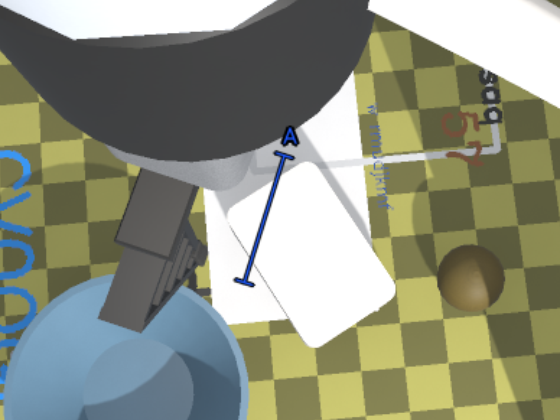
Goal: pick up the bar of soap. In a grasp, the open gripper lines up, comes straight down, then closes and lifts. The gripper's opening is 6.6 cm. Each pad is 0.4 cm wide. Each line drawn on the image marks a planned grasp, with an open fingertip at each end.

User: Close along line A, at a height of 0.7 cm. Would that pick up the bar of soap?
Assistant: No.
